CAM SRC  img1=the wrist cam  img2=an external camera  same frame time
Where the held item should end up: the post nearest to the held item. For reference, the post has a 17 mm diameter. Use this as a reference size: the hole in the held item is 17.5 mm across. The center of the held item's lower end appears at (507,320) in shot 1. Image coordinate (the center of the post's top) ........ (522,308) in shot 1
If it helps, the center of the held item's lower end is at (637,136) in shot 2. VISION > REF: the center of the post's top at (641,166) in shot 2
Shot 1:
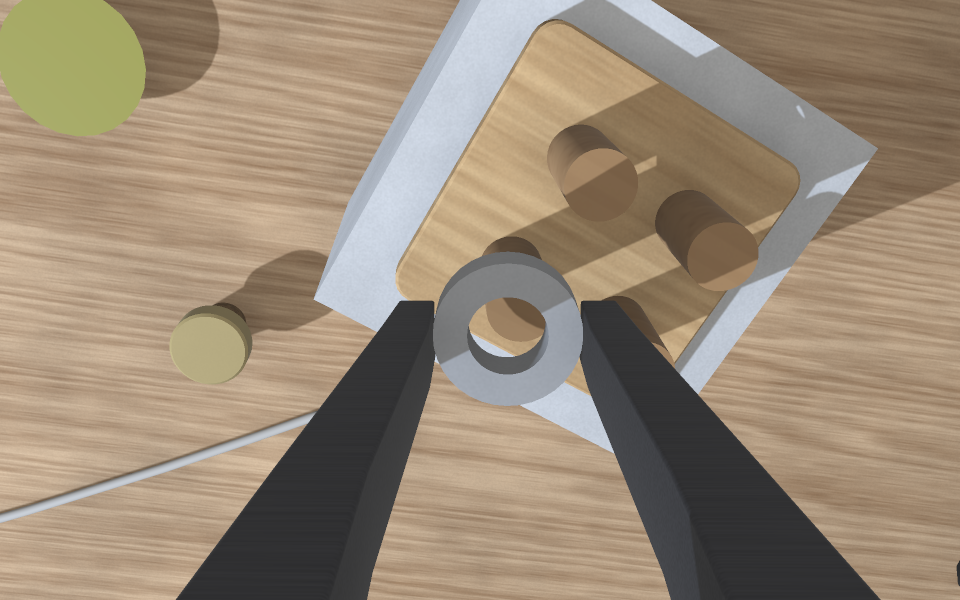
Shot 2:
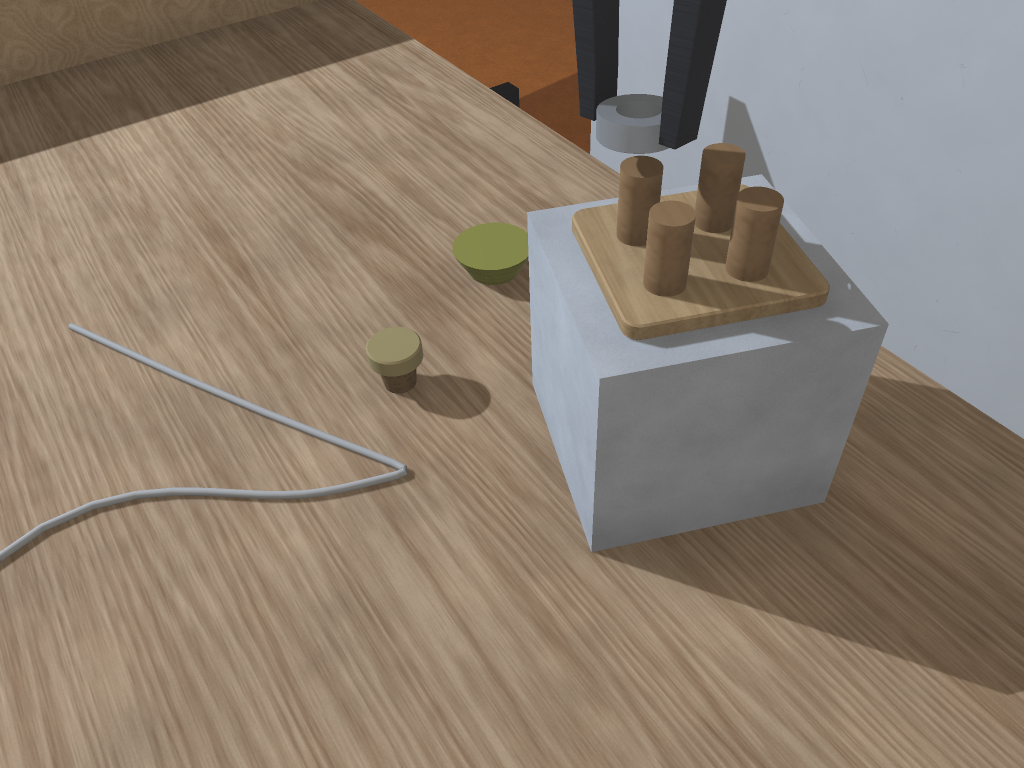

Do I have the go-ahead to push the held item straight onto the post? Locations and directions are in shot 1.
No. Swing the held item's rear end 3 deg to the right and 5 deg away from the viewer, pivoting on its leading end. Shift the held item 4 mm to the right and 2 mm away from the viewer. Then slide it straight on.
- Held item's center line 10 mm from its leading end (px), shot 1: (507,335)
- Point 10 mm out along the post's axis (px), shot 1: (526,324)
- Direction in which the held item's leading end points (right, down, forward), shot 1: [0.01, -0.29, 0.96]
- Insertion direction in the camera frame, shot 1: [-0.05, -0.35, 0.94]
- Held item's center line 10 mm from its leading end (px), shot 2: (638,111)
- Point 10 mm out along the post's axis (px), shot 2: (643,143)
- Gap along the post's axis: 11 mm
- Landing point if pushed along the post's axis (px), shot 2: (635,161)
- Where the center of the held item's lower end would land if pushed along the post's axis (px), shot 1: (503,304)
